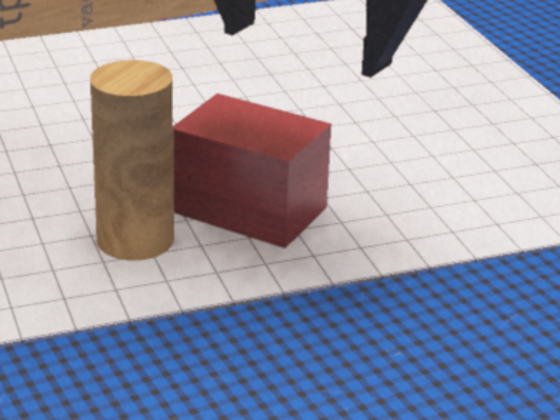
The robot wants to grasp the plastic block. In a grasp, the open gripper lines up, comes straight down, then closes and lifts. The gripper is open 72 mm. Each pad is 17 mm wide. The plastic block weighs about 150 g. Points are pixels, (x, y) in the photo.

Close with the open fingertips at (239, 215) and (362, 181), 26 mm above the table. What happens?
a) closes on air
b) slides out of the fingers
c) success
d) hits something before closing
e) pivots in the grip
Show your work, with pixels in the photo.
Way in: clear.
The fingers overlap it by 25 mm from their tips.
They meet a corner or a slope.
That's too steep for friction to hold.
Answer: b
